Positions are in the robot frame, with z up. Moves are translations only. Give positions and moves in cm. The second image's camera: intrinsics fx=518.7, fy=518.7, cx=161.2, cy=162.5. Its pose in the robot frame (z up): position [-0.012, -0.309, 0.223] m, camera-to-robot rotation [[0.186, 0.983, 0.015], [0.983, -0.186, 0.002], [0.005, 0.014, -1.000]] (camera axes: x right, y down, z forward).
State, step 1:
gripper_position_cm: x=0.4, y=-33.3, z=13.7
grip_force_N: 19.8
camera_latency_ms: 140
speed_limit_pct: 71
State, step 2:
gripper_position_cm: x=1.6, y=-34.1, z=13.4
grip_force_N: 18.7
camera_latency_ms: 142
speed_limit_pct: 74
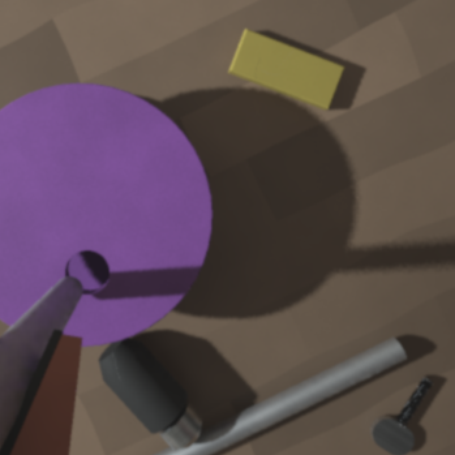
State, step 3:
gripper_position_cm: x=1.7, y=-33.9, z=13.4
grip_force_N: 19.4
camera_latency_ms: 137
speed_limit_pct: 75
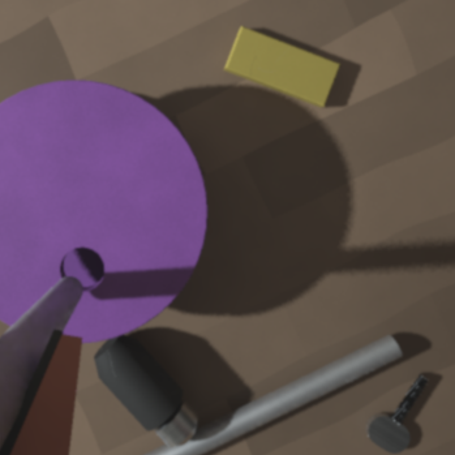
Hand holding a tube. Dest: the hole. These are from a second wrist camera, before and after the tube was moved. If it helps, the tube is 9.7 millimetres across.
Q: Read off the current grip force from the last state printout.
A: 19.4 N
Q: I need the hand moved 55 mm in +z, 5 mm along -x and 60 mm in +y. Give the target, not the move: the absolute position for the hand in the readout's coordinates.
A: x=1.2, y=-27.9, z=18.9
